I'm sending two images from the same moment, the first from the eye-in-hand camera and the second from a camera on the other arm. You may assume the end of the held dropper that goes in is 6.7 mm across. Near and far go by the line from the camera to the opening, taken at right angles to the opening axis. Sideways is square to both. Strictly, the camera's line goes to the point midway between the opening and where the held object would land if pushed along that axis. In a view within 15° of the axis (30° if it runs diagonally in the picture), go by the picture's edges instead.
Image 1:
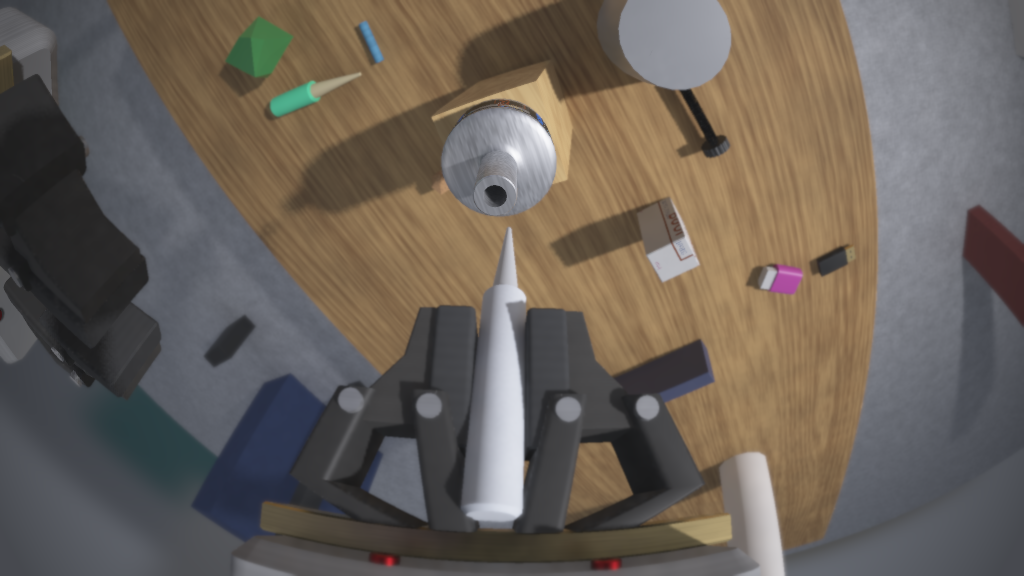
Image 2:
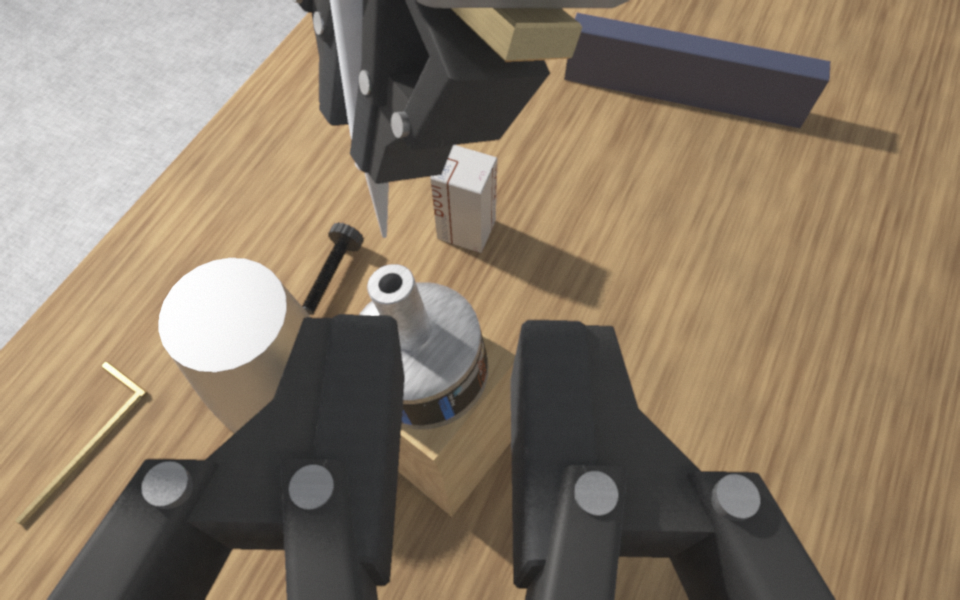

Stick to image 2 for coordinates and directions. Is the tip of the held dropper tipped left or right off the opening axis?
Left
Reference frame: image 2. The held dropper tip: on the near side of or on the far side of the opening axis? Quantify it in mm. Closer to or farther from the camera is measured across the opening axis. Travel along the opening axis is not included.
5.2 mm to the far side
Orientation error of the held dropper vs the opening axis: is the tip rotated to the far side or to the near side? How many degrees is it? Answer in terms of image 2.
0°
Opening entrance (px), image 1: (494, 196)
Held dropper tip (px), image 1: (508, 229)
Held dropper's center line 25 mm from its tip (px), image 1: (504, 291)
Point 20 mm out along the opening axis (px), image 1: (491, 224)
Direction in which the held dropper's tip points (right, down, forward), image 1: [0.03, -0.70, 0.71]
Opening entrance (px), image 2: (390, 283)
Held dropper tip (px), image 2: (384, 236)
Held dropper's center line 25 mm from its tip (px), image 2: (376, 168)
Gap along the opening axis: 14.0 mm
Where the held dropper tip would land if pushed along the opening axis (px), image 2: (396, 265)
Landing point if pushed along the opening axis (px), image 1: (509, 209)
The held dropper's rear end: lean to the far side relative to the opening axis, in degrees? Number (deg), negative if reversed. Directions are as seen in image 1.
10
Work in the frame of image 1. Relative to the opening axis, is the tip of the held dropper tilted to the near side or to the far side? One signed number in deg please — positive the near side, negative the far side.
10
